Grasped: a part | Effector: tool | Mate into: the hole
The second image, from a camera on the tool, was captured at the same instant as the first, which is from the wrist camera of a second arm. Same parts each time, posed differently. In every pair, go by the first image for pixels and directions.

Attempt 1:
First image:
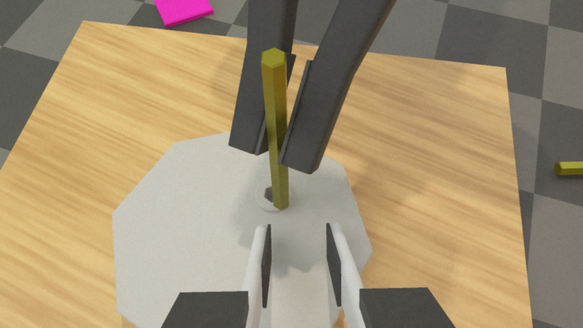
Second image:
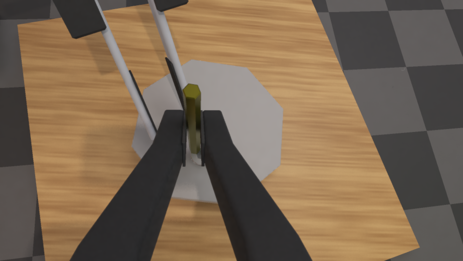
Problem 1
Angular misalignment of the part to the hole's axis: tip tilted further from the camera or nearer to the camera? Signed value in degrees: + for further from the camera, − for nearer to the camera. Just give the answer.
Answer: 0
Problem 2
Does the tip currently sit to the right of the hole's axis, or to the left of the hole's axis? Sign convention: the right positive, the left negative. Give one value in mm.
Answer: +2.6
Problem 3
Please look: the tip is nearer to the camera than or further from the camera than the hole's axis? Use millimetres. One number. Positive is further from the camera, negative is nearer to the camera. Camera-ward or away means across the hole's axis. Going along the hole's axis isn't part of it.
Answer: -4.2
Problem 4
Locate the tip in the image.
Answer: (281, 203)
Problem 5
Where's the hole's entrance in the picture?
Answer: (273, 193)

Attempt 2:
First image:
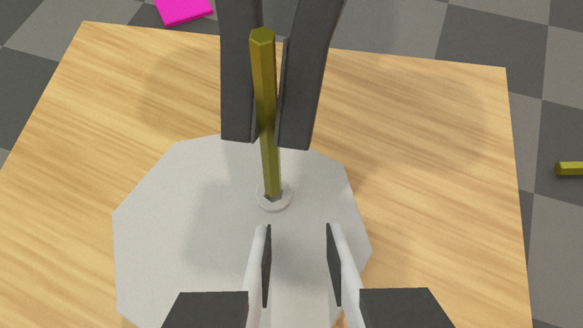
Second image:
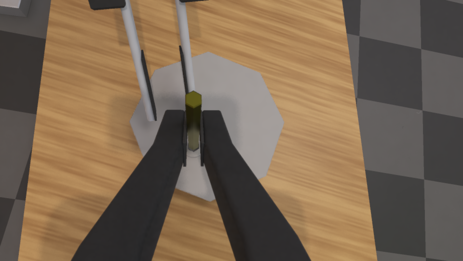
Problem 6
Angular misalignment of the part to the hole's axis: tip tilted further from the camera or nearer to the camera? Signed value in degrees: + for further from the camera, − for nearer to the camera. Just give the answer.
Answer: 0
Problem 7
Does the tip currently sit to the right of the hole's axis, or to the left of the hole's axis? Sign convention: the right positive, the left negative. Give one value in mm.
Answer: 0.0
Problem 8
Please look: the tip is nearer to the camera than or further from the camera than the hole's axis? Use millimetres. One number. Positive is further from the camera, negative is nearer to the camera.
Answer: 0.0
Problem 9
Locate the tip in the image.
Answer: (273, 190)
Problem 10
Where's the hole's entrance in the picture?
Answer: (273, 193)

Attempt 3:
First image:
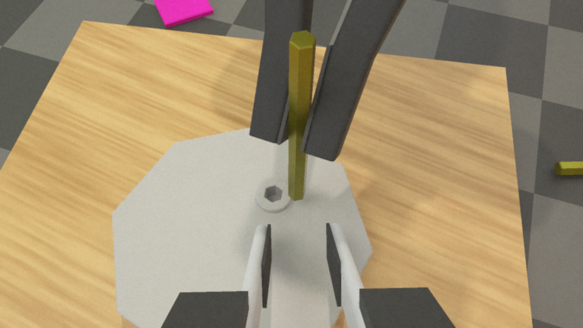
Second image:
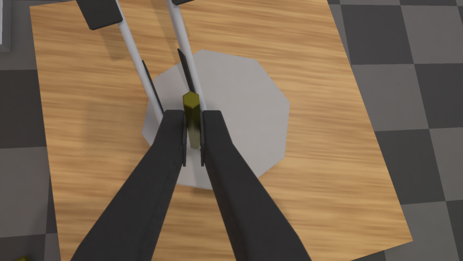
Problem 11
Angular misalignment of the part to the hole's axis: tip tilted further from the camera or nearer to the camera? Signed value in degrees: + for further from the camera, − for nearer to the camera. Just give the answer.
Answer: 0
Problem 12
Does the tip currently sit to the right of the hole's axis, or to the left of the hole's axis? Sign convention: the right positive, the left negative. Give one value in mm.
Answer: +8.3
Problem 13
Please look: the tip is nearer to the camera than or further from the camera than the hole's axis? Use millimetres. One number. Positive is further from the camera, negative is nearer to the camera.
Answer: -2.2
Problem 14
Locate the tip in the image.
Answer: (296, 194)
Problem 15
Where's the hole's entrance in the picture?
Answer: (273, 193)

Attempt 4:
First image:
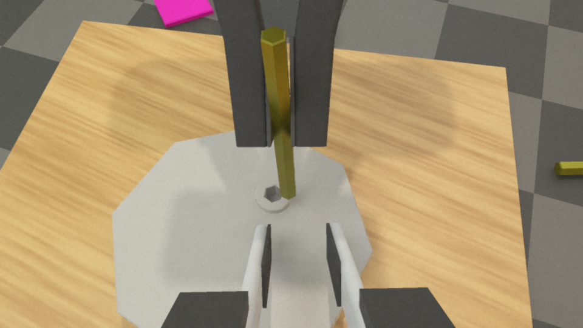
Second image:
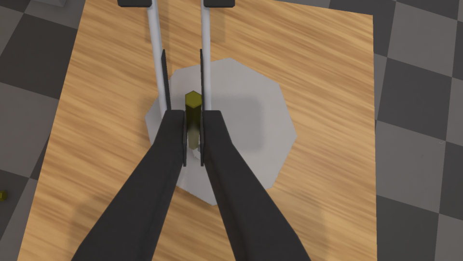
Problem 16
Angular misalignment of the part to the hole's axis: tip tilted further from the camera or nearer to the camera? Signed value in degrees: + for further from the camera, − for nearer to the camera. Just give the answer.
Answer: 0
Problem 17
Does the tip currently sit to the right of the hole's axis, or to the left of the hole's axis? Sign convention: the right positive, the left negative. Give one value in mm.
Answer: +5.4
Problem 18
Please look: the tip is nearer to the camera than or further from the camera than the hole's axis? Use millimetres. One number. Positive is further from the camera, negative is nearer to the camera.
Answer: -1.8
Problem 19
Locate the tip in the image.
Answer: (288, 192)
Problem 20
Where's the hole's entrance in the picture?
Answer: (273, 193)

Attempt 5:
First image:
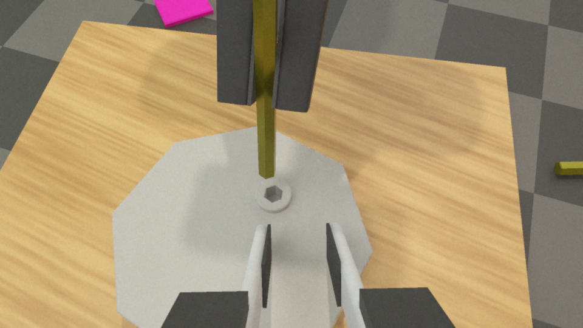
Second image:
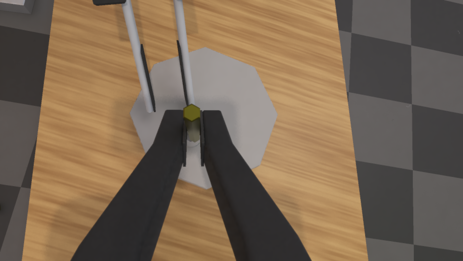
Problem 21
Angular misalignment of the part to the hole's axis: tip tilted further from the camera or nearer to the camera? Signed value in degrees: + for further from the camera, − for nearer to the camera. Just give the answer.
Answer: -6
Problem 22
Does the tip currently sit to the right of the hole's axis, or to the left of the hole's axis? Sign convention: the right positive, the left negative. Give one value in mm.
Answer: -1.7
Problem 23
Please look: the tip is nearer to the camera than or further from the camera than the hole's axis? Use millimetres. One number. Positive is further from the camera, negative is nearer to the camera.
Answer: +3.5
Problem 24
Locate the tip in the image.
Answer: (267, 172)
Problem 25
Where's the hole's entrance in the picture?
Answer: (273, 193)

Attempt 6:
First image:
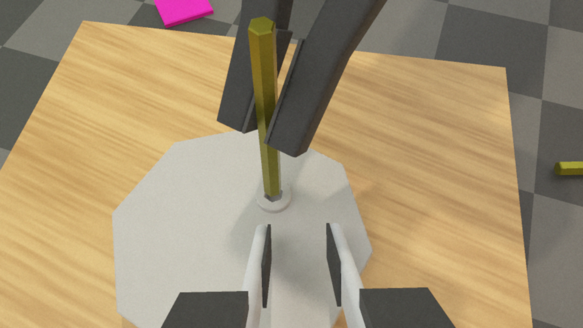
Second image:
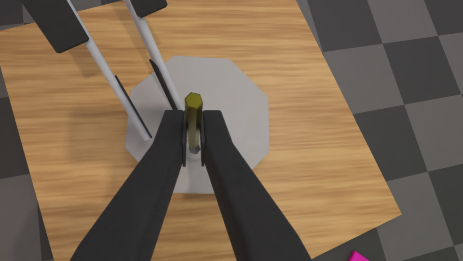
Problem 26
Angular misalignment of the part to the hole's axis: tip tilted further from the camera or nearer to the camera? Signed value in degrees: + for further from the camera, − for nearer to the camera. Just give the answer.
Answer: -1
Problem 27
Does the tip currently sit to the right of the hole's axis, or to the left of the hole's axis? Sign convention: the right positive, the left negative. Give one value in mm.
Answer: -0.2
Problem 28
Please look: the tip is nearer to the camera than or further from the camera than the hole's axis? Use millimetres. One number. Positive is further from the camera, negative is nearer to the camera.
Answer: -1.6
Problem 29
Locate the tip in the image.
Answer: (272, 189)
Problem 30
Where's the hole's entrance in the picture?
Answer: (273, 193)
